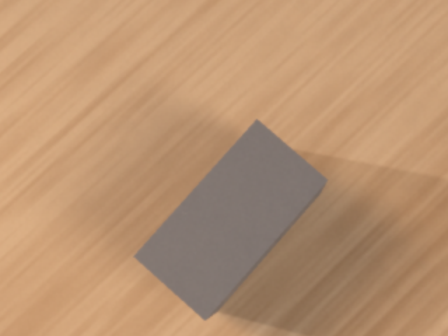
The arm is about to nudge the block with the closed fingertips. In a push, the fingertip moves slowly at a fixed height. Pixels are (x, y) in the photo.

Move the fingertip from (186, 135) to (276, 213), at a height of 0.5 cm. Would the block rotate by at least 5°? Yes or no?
Yes
